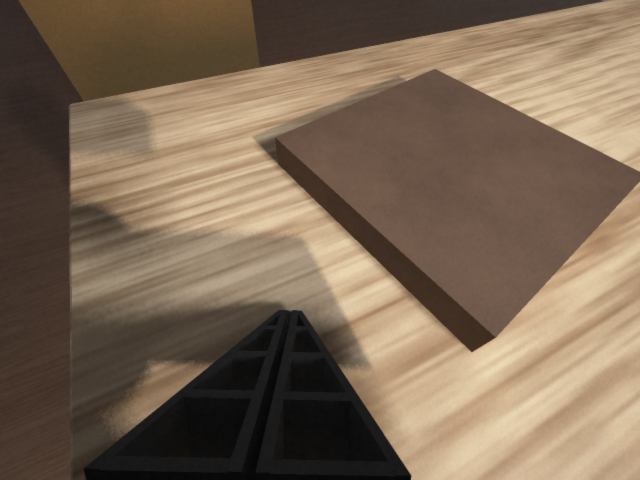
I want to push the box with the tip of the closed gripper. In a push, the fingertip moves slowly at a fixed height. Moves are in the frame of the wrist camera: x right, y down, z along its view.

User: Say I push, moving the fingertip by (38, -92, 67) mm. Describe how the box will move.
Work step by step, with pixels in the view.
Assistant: The push goes from (290, 315) to (360, 144).
In the view, it goes mostly up.
The center of mass is at (448, 169).
The push's line passes left of the center of mass.
Pushing up, left of the center of mass, turns it clockwise.
Answer: It slides, and turns clockwise by about 25° (seen from above).

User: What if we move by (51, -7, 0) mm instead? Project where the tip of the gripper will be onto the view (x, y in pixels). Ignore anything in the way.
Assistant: (414, 298)

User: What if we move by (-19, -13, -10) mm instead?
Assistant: (236, 289)
